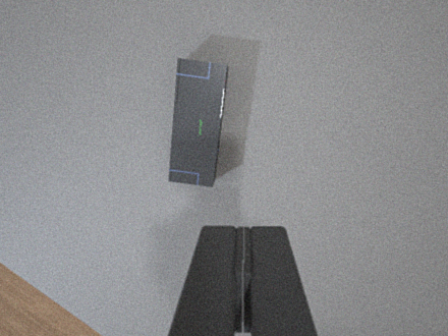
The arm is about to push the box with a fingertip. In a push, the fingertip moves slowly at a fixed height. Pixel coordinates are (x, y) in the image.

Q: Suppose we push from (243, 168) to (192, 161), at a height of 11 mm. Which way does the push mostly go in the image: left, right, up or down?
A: left

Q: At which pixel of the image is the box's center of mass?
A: (198, 124)

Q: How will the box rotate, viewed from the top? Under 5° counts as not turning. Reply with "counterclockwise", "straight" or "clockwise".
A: clockwise
